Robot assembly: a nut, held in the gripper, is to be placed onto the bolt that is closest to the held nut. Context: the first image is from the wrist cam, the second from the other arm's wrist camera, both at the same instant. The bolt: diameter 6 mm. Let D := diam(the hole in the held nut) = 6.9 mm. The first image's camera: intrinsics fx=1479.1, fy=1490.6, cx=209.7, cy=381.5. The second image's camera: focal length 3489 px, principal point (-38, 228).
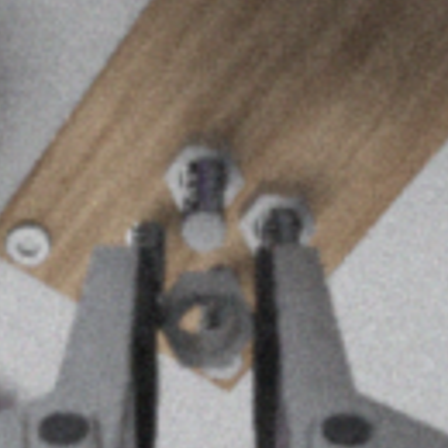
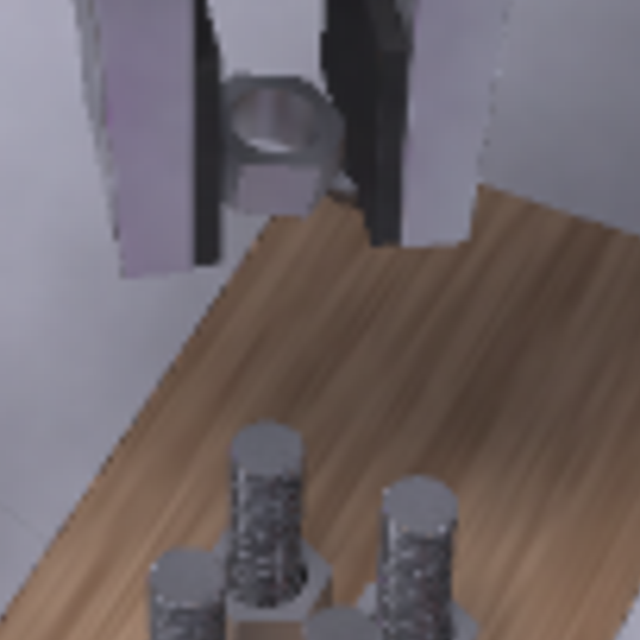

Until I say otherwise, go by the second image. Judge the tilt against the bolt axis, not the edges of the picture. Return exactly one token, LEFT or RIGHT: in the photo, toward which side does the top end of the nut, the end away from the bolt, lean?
RIGHT

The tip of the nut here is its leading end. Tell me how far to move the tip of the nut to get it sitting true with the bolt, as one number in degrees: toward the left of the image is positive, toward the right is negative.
-8°

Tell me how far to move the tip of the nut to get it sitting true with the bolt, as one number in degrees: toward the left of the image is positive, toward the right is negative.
-8°

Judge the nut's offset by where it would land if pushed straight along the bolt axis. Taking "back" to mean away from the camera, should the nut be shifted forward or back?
forward

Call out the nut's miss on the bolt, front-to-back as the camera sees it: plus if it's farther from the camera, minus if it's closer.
+4.0 mm

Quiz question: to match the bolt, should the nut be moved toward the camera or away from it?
Toward it

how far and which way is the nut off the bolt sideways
0.8 mm left

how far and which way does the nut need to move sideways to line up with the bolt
0.8 mm right

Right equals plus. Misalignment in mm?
-0.8 mm
